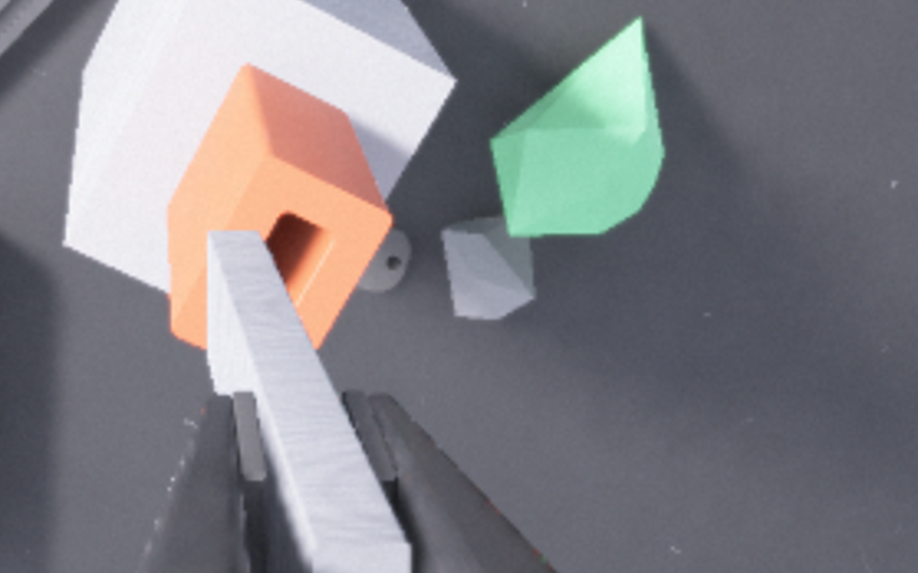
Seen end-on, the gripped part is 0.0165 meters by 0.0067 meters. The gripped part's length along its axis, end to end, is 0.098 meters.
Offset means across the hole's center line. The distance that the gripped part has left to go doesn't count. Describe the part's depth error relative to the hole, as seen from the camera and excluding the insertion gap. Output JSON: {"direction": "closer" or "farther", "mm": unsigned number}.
{"direction": "closer", "mm": 13.4}
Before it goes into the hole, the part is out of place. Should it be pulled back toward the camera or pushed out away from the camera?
Pushed out
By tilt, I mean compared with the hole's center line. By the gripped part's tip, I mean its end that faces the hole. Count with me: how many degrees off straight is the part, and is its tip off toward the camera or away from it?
7 degrees, away from the camera.
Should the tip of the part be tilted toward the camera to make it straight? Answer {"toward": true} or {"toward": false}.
{"toward": true}
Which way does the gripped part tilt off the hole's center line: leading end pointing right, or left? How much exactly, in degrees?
3 deg left
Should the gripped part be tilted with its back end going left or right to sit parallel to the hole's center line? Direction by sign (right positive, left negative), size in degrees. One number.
-3
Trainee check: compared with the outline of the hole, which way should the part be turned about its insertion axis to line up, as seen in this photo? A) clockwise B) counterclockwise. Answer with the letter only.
A
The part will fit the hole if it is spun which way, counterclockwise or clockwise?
clockwise
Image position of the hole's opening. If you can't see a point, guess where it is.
[279, 275]
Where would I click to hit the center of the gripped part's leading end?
[232, 294]
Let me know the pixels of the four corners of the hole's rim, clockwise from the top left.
[283, 209], [336, 235], [276, 338], [224, 314]
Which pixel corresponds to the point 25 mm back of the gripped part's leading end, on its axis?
[252, 351]
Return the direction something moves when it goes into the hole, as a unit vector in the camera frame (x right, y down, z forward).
[-0.02, -0.45, 0.89]
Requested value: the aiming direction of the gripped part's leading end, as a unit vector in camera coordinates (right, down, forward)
[-0.06, -0.33, 0.94]
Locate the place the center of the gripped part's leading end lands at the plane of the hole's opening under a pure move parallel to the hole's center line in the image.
[219, 201]
